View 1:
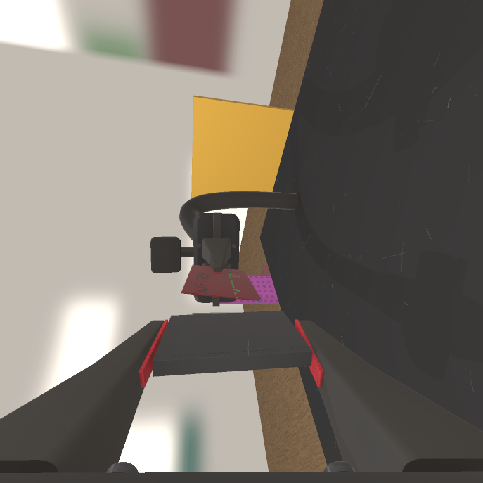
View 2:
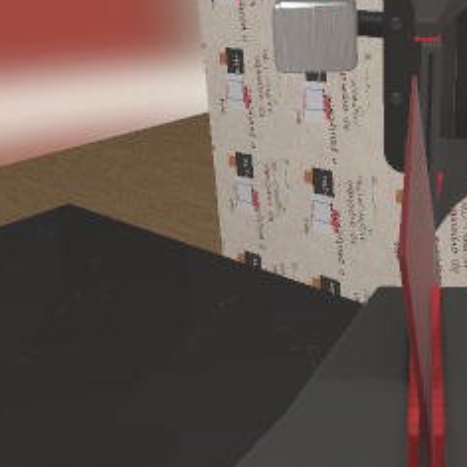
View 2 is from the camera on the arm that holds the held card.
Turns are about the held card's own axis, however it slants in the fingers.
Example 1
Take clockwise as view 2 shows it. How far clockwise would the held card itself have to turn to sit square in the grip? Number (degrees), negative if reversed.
7
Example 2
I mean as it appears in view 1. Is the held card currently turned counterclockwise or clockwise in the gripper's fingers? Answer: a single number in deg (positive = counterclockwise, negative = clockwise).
-7
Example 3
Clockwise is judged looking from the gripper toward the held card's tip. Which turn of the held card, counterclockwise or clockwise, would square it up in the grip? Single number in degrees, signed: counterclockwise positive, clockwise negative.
-7
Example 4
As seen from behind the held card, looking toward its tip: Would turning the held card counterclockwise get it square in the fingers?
no
